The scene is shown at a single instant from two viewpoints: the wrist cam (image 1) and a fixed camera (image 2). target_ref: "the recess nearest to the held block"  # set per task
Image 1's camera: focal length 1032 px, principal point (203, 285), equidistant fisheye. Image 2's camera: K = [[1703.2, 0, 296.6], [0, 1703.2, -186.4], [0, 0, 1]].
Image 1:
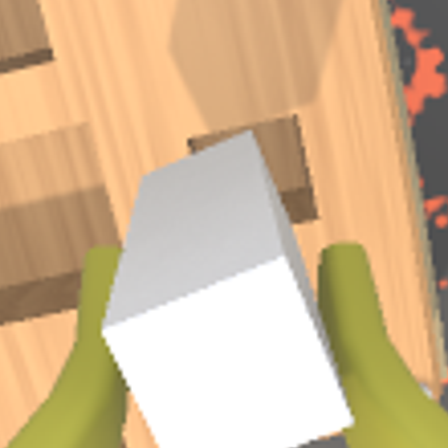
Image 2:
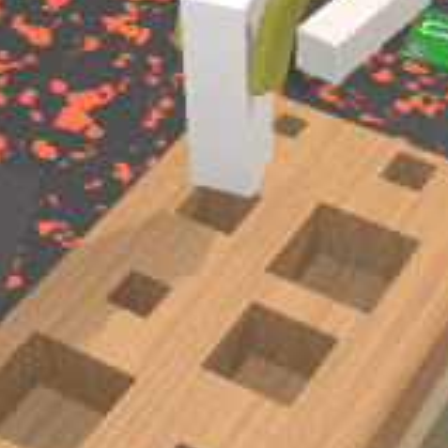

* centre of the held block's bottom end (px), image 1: (219, 205)
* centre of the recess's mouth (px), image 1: (253, 179)
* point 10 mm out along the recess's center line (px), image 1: (257, 197)
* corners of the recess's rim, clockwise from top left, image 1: (186, 138), (297, 114), (319, 219), (211, 243)
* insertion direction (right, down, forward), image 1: [-0.02, -0.38, 0.93]
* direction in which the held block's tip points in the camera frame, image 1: [0.00, -0.32, 0.95]
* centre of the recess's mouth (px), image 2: (218, 204)
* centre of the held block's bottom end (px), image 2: (232, 169)
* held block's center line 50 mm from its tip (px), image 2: (226, 31)
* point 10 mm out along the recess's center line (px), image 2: (218, 177)
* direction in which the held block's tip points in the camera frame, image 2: [0.01, 0.84, 0.54]
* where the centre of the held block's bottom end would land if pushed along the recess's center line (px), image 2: (231, 216)
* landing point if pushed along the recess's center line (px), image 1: (216, 173)

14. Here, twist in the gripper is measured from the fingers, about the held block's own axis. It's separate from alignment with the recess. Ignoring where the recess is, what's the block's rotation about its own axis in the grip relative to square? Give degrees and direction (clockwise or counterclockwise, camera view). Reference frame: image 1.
22.6° counterclockwise

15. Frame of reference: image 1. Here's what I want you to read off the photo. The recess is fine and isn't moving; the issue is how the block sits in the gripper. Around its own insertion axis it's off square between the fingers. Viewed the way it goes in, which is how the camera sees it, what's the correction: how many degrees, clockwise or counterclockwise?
22.6 degrees clockwise

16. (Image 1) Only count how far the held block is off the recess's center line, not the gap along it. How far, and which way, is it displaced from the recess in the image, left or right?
6 mm left

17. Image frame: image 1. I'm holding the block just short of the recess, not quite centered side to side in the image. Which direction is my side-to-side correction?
Rightward.

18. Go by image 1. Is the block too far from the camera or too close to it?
Too close to the camera, by 2 mm.

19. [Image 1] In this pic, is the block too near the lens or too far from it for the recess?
Too near

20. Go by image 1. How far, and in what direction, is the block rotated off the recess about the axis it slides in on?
10.3 degrees counterclockwise

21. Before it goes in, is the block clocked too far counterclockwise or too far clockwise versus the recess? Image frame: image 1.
counterclockwise

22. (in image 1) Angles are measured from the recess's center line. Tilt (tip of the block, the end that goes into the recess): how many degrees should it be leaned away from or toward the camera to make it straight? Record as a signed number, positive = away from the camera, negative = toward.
-4.0°
